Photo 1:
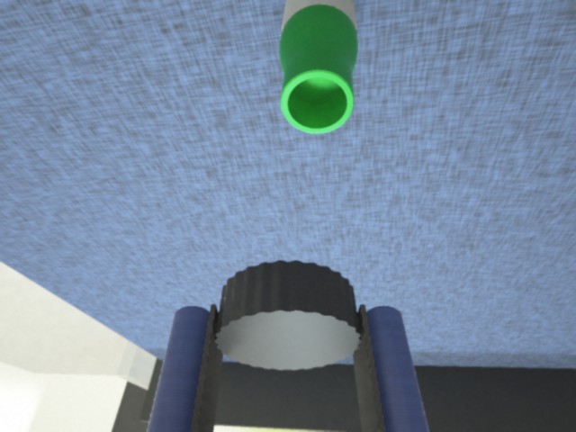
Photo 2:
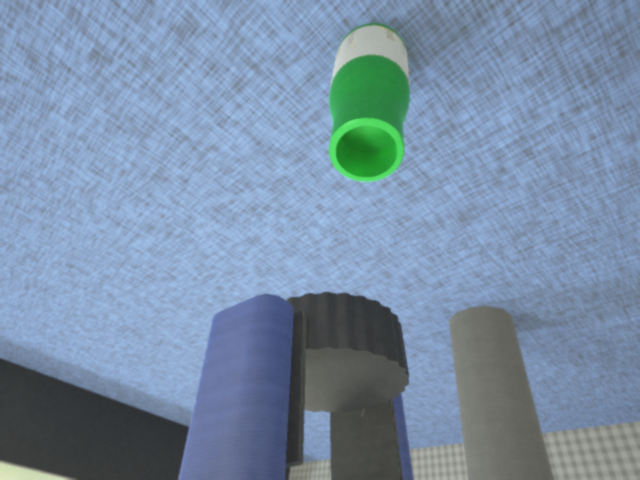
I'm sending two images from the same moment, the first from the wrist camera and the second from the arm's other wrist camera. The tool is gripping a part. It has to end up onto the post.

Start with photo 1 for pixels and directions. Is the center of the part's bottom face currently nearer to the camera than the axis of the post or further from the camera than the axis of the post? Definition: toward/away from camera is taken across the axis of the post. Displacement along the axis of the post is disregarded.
further
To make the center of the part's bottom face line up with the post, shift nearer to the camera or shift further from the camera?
nearer
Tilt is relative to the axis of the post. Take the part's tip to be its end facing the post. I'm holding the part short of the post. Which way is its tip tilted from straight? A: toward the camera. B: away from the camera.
B
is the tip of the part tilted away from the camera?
yes
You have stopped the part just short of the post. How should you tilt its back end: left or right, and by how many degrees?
Left, 4°
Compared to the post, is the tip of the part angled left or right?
Left.
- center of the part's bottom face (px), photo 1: (287, 298)
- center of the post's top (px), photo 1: (317, 105)
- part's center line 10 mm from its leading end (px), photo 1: (287, 333)
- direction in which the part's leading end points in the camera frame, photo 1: [0.00, -0.74, 0.67]
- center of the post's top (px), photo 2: (366, 153)
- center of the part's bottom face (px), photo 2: (328, 333)
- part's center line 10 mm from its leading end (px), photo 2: (328, 372)
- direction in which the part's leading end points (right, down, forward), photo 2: [0.00, -0.74, 0.67]
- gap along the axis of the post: 81 mm
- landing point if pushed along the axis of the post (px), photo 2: (348, 145)
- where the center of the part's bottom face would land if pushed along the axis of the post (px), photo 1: (300, 112)
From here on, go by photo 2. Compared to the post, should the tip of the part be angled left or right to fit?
Right.
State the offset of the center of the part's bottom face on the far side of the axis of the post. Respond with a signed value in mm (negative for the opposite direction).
-3
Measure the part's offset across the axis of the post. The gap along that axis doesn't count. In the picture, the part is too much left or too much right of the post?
Too much left
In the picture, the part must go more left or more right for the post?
More right
